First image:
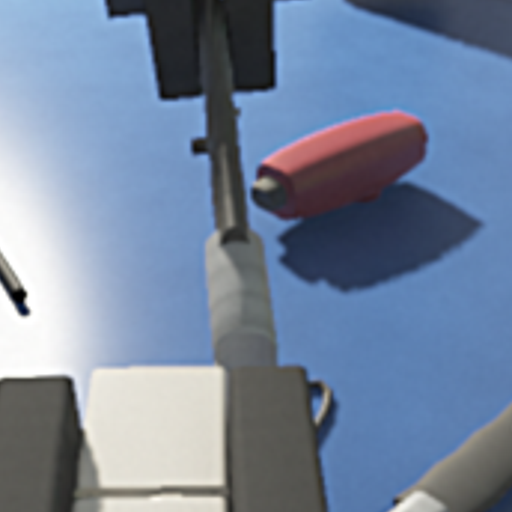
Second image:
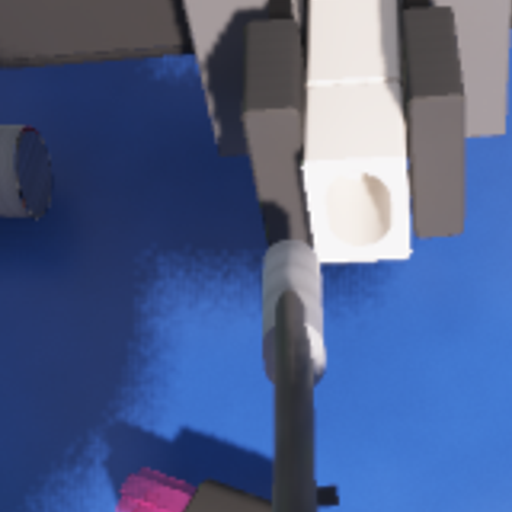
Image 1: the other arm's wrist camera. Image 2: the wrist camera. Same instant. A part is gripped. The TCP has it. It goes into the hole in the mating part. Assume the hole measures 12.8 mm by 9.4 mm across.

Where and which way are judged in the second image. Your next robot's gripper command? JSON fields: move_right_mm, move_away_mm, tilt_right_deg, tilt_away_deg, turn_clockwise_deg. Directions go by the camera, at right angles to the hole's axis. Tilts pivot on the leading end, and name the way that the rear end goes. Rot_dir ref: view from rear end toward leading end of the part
{"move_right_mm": 9.2, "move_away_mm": -1.7, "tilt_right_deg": -2, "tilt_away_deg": 8, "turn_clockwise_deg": -4}
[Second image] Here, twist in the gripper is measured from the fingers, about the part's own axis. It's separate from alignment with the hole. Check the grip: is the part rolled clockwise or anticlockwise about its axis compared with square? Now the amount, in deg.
0 degrees
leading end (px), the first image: [246, 362]
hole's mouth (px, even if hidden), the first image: [163, 427]
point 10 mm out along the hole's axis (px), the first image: [167, 366]
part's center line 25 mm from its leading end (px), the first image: [231, 223]
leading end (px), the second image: [292, 274]
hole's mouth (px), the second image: [359, 212]
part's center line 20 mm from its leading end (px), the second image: [293, 367]
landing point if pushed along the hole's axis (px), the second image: [294, 219]
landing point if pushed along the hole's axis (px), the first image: [249, 429]
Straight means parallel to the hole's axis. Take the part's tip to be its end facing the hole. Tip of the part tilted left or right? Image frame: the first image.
Right
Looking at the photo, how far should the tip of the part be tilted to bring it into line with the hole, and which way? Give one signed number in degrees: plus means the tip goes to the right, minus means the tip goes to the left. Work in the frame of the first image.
-3°
